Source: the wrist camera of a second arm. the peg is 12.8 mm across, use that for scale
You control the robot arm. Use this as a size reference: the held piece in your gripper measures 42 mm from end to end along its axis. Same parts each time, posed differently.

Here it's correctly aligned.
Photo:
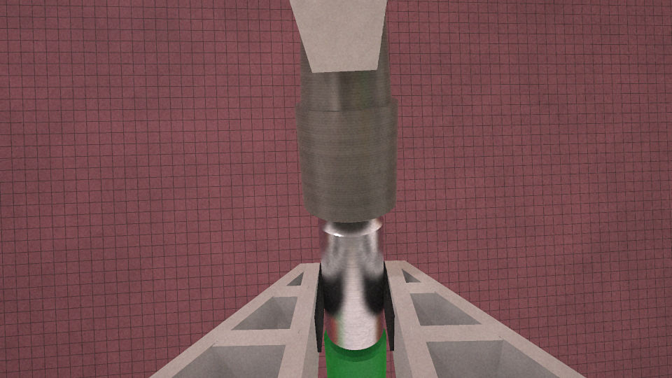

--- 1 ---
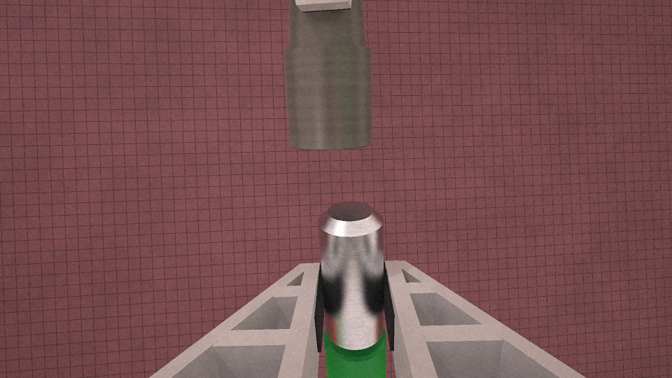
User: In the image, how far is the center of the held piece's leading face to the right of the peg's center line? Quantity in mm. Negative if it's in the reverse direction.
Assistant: -3.2
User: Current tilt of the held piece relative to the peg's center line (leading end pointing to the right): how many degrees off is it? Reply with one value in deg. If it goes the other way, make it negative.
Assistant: -1
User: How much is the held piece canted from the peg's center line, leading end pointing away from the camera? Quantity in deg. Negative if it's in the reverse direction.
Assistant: -8
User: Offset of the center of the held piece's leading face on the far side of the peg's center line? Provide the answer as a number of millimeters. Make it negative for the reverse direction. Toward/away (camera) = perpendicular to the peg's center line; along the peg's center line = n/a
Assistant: 11.6
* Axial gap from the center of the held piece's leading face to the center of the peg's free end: 10.0 mm

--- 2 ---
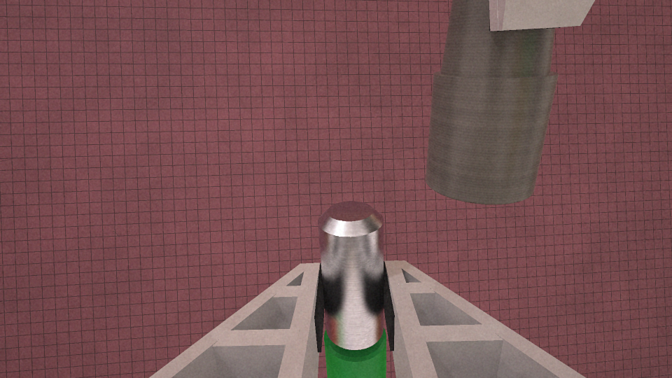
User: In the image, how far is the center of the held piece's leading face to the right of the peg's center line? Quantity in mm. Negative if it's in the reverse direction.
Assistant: 22.5
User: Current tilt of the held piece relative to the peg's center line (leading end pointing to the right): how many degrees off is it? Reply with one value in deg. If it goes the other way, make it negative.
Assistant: -1
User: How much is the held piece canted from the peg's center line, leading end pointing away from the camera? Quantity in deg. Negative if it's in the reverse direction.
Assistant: 0
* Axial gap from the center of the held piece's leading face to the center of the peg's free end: 5.8 mm

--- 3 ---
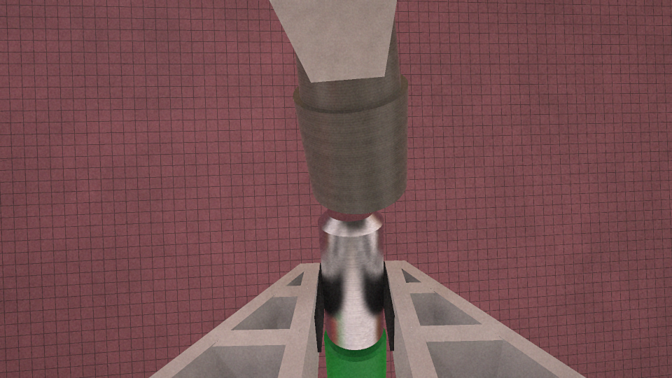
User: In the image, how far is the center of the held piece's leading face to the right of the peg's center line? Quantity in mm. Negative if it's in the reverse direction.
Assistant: 1.8
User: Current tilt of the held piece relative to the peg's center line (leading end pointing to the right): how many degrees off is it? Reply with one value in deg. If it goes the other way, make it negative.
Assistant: 3
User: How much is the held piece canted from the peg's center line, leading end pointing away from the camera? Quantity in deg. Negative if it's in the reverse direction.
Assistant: 16
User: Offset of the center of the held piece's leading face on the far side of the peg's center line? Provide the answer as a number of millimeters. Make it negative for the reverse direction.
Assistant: -0.1
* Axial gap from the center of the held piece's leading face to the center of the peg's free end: 5.7 mm

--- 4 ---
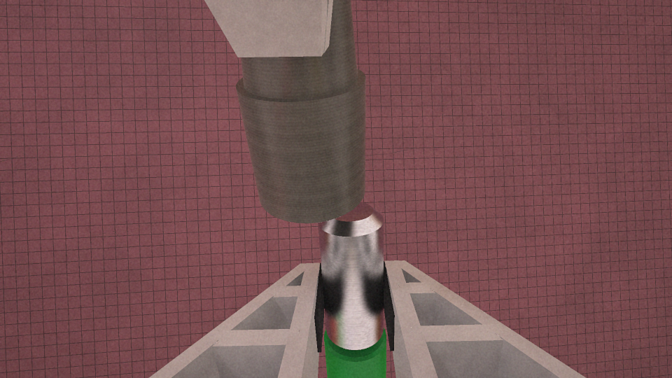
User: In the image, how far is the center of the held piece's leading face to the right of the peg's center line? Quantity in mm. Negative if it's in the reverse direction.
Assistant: -6.5
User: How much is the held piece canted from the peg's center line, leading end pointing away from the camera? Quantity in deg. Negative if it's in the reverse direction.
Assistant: 12
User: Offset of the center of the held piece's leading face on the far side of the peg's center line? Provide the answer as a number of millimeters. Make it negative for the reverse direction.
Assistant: -6.5
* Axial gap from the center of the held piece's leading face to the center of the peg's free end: 7.3 mm

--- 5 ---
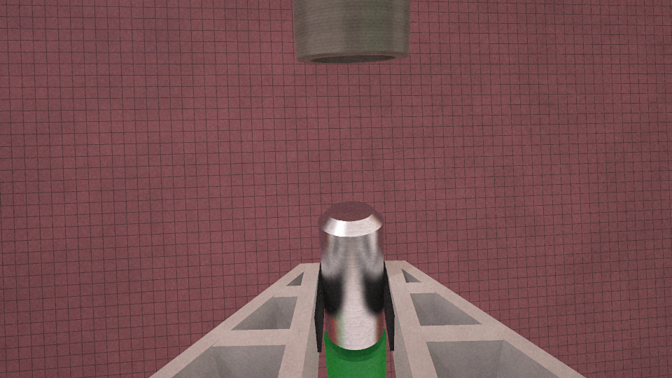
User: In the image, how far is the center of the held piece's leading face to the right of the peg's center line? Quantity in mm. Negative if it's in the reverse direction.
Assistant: 1.3
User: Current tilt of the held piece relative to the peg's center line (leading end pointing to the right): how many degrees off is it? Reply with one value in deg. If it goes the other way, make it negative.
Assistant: -1
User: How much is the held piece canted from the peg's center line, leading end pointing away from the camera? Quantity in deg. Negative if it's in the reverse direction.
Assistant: -7
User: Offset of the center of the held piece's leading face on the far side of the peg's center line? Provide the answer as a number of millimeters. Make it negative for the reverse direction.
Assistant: -2.2
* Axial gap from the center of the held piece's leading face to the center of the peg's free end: 27.3 mm

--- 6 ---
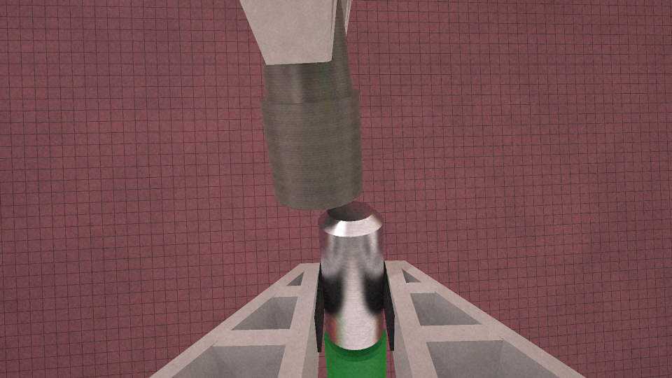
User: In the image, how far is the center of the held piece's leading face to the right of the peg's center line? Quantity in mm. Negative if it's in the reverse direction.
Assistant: -5.8
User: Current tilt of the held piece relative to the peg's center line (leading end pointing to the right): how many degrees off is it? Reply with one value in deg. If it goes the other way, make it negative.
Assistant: 1
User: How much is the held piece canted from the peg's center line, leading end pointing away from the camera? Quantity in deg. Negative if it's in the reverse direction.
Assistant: 1
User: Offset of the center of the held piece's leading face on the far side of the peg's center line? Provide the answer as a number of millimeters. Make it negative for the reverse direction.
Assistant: 3.3
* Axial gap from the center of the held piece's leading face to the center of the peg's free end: 3.1 mm

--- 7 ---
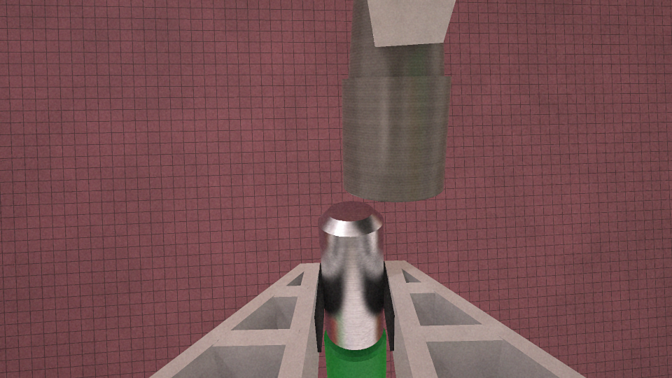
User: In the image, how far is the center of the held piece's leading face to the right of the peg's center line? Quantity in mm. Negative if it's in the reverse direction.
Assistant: 7.8
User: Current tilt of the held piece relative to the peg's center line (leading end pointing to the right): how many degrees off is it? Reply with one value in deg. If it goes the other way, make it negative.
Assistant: -1
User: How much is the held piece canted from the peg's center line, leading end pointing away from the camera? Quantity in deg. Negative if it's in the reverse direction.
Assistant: -6
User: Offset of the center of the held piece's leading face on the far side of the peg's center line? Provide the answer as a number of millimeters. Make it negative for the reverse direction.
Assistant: -2.0
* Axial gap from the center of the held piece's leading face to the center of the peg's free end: 5.7 mm
